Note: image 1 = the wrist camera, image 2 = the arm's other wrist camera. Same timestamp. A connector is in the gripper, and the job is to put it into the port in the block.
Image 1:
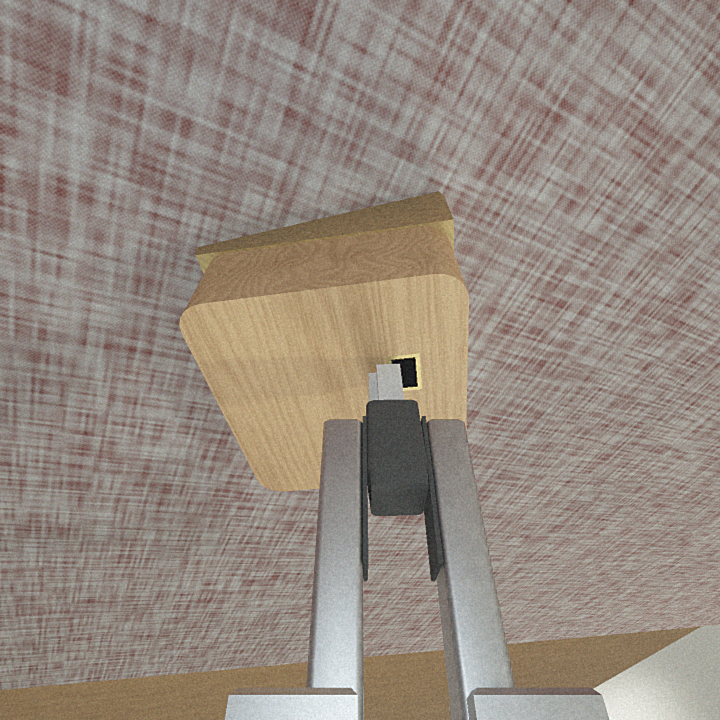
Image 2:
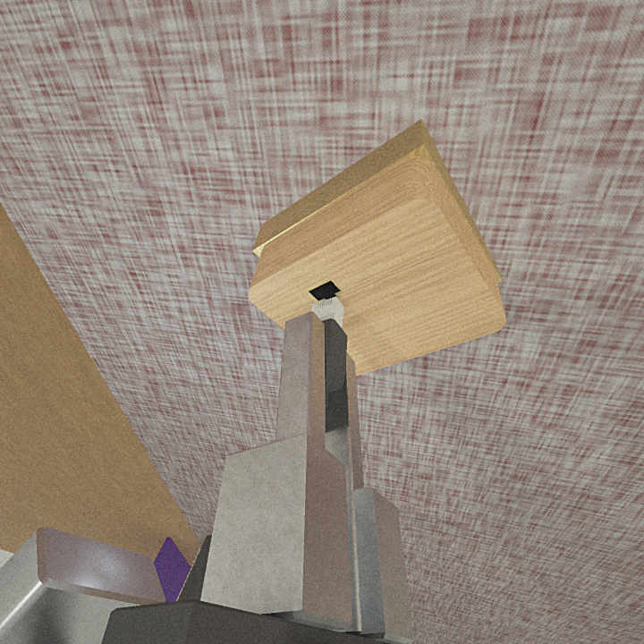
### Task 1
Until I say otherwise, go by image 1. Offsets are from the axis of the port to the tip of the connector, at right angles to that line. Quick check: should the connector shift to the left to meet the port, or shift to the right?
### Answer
It should shift to the right.
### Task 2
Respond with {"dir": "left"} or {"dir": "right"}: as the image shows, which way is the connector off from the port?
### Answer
{"dir": "left"}
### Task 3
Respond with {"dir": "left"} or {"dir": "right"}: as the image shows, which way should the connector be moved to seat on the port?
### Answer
{"dir": "right"}
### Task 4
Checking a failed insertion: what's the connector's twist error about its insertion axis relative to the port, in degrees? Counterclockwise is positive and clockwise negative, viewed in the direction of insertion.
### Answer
-8.3°
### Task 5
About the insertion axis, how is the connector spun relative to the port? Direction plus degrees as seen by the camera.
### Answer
CW 8.3°
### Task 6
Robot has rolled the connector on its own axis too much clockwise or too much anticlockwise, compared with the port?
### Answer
clockwise
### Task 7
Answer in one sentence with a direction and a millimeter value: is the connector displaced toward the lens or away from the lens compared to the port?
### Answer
It is displaced 1.6 mm toward the lens.
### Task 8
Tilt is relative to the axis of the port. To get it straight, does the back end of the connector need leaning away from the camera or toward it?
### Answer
Toward the camera
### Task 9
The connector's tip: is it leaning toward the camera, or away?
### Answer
toward
